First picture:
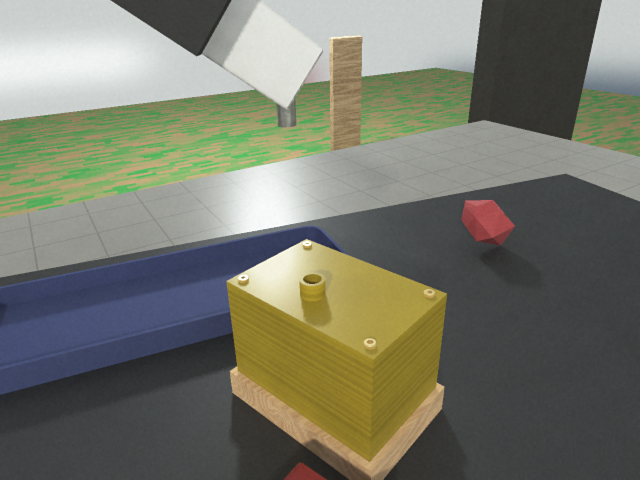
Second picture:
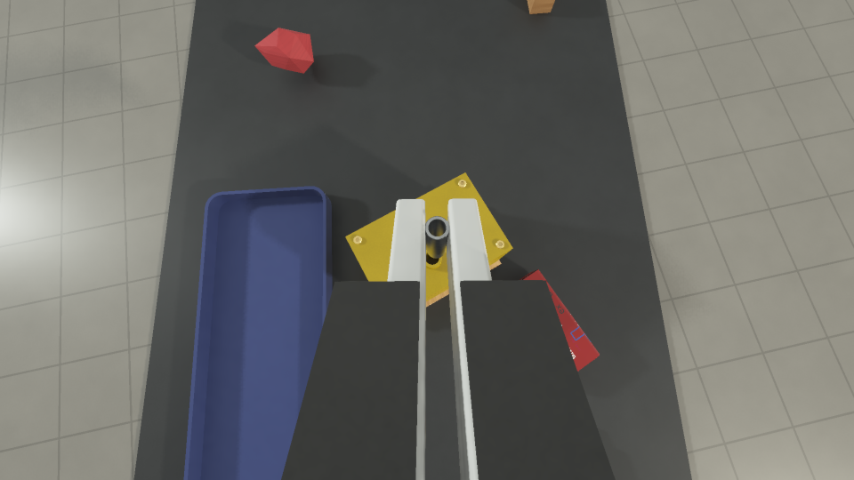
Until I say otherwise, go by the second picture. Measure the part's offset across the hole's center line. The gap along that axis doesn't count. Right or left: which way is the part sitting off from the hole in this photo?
right
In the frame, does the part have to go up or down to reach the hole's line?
It has to go up in the frame.
